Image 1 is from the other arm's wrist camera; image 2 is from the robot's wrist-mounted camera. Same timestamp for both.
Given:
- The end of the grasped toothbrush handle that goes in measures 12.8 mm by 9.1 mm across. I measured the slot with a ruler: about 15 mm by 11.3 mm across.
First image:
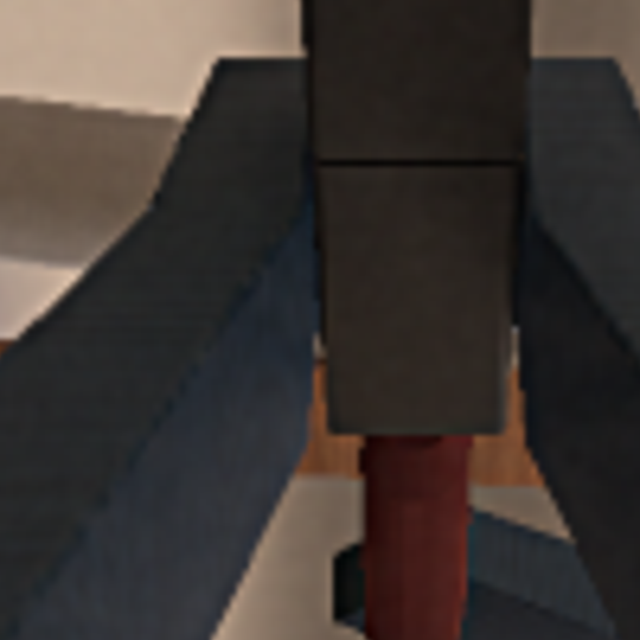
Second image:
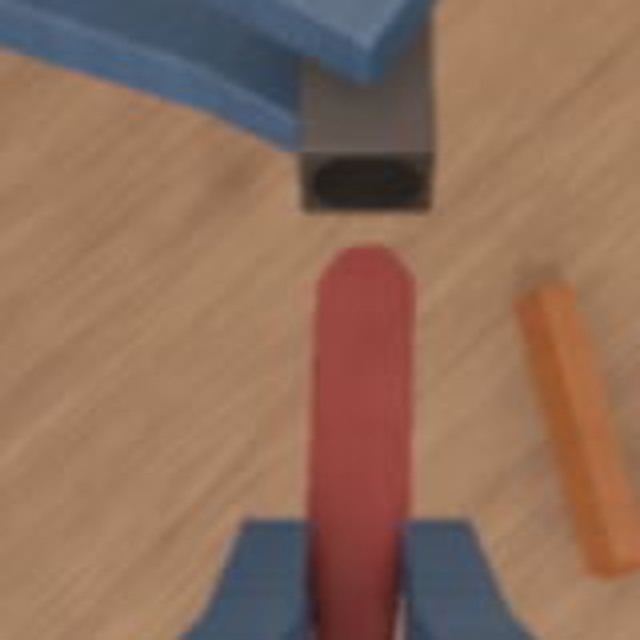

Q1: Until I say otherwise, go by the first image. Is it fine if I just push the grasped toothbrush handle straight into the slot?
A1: Not yet. Turn the grasped toothbrush handle 9° clockwise, as seen from its back end. Then guide it straight in.

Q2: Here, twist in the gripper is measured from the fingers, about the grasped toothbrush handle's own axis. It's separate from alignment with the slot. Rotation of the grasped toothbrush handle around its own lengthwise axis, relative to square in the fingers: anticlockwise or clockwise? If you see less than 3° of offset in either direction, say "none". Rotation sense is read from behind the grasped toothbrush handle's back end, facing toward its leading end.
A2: Anticlockwise

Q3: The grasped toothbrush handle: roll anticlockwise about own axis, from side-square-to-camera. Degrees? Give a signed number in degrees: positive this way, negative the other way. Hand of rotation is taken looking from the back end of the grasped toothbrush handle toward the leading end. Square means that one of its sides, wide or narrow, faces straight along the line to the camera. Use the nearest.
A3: 9
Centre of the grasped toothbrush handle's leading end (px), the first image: (416, 411)
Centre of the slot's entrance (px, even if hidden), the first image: (416, 341)
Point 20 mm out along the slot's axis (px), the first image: (416, 463)
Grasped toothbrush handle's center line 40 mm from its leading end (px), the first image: (415, 629)
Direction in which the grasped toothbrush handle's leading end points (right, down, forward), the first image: [0.00, -0.60, -0.80]
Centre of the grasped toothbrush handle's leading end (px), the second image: (366, 257)
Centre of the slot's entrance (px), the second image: (366, 184)
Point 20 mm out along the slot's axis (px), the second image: (366, 316)
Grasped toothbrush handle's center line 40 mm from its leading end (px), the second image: (357, 544)
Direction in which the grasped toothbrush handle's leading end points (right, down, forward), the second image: [0.03, -0.94, 0.34]
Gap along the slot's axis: 11 mm
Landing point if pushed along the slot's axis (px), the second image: (366, 184)
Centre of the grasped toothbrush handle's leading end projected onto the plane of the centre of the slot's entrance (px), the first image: (416, 341)
